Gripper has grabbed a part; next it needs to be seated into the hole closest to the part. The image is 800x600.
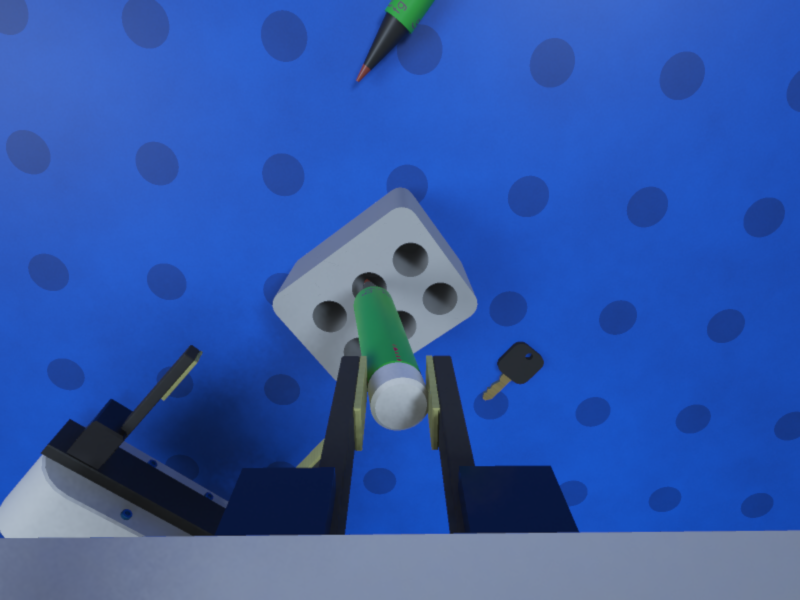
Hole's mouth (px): (369, 288)
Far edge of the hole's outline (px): (367, 305)
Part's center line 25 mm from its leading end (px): (372, 301)
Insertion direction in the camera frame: [-0.01, -0.36, 0.93]
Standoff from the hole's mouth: 1 mm
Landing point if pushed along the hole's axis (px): (367, 280)
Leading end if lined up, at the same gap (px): (369, 289)
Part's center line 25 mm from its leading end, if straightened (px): (363, 303)
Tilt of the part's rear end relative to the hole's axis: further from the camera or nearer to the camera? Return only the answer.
Nearer
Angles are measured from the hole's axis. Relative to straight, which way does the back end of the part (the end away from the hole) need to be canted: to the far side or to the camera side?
Far side
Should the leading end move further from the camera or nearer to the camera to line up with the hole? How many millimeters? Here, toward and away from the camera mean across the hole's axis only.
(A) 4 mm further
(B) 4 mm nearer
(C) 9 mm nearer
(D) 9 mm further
A
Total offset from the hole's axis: 4 mm
